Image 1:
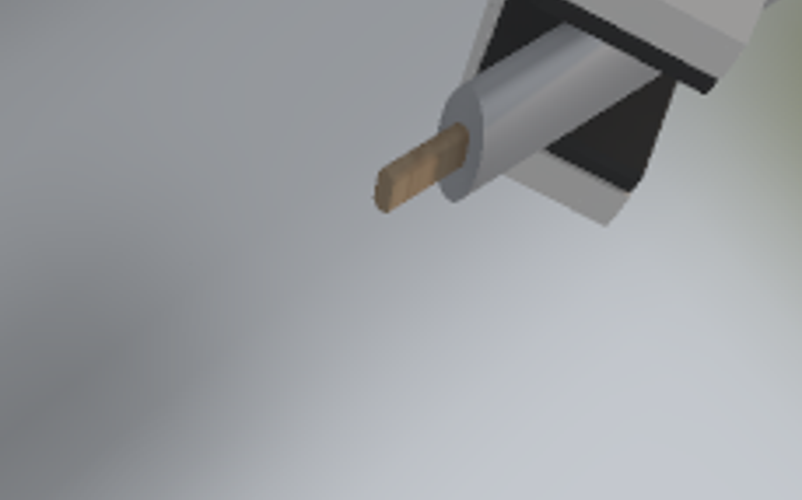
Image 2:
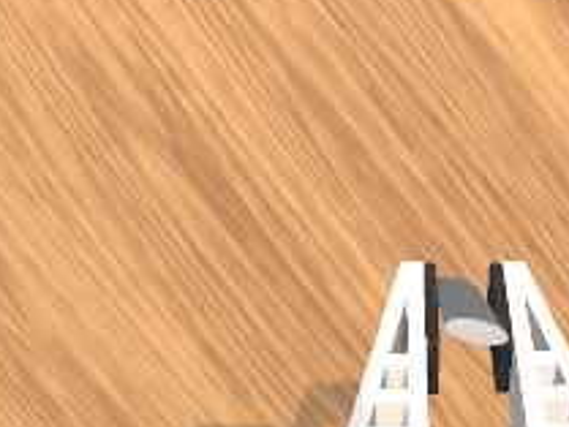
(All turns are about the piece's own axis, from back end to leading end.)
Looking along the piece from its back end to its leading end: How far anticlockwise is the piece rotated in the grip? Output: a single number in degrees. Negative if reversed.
-15
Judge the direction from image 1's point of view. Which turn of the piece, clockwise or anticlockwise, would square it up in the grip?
Clockwise
